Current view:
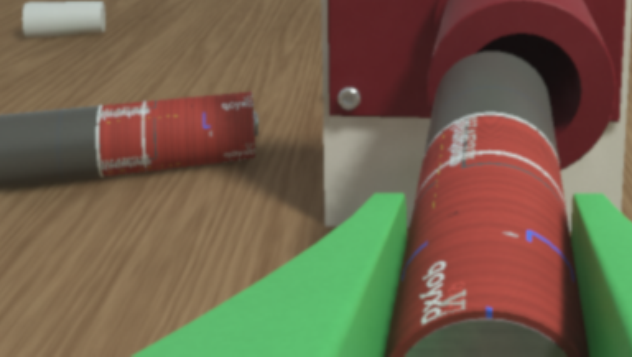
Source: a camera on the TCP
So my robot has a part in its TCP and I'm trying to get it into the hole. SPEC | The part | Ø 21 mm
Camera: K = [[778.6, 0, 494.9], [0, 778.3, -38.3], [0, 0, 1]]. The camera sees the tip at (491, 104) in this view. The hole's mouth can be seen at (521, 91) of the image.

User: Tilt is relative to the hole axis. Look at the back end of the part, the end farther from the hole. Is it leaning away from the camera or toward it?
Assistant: Away
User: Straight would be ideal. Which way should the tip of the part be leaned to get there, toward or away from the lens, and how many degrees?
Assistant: Away from the lens, 3°
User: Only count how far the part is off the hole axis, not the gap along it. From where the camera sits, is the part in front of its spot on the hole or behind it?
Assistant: behind
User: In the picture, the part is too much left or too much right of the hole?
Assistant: Too much left
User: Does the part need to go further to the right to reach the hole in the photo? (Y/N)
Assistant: Y
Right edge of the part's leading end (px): (549, 102)
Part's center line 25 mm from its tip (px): (490, 172)
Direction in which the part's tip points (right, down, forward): [0.00, -0.23, 0.97]
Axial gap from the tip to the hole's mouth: 0.0029 m
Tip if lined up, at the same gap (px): (521, 96)
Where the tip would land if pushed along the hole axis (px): (491, 99)
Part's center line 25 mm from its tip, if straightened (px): (491, 163)
